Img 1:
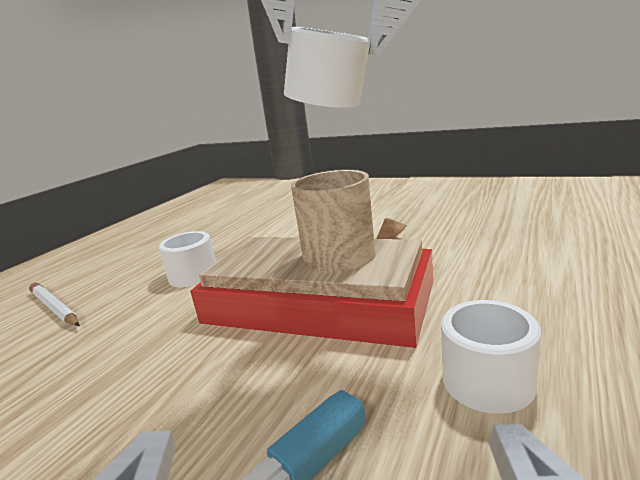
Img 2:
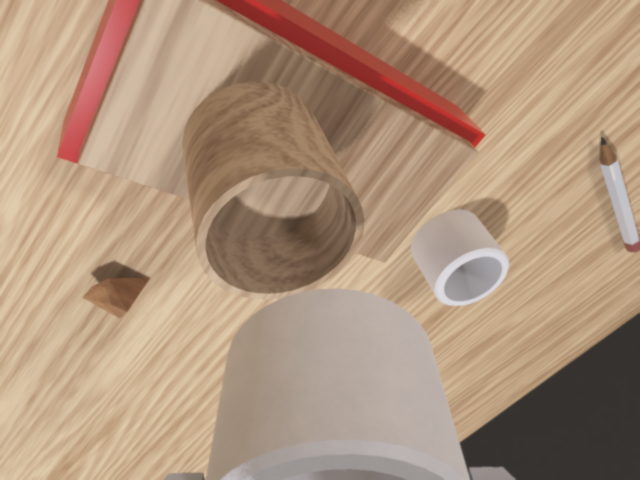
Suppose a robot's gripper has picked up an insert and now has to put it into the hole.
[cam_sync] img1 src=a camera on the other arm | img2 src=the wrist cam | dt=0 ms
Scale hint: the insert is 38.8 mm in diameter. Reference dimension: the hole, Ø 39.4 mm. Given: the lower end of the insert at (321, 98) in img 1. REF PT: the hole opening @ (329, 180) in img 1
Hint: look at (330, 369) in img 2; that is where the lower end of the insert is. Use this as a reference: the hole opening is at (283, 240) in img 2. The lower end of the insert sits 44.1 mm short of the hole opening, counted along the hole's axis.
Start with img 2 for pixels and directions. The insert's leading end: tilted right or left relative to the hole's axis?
Right
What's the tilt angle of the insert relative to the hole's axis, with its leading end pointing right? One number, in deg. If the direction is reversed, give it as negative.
12
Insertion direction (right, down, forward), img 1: [0.13, 0.92, 0.37]
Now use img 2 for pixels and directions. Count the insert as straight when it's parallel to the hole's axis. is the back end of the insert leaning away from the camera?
no
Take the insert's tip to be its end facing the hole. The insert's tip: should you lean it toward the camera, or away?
toward
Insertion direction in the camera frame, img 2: [-0.26, -0.65, 0.72]
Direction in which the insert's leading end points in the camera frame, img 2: [-0.02, -0.54, 0.84]
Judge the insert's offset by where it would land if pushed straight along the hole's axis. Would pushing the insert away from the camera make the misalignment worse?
No
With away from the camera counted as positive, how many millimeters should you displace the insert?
5.7 mm
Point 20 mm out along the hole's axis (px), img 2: (301, 296)
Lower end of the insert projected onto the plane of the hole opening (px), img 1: (332, 182)
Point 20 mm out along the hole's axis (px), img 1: (324, 144)
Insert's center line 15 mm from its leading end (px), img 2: (333, 438)
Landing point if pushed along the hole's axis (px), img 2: (281, 223)
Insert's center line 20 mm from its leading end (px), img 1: (327, 56)
